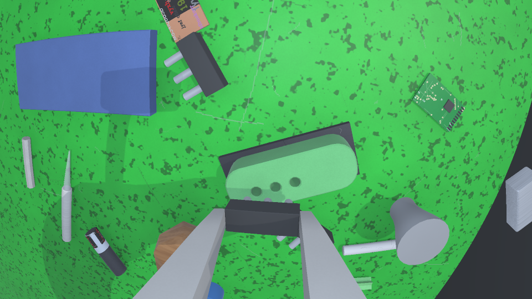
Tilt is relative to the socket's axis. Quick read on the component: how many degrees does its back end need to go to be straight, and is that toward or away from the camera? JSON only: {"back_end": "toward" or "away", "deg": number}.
{"back_end": "away", "deg": 6}
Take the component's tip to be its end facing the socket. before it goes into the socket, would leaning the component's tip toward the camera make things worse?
no
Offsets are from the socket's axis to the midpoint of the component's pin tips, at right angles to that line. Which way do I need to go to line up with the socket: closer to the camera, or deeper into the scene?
Closer to the camera.
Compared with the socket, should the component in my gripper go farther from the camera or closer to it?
It should go closer to the camera.
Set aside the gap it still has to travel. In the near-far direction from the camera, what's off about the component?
It's too far from the camera.
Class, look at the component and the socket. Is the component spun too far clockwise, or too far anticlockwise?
clockwise
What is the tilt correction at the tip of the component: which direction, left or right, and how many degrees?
Left, 5°
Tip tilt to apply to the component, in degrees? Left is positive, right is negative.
+5°
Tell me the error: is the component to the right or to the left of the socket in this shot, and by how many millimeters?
To the left, 4 millimeters
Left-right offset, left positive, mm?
4 mm
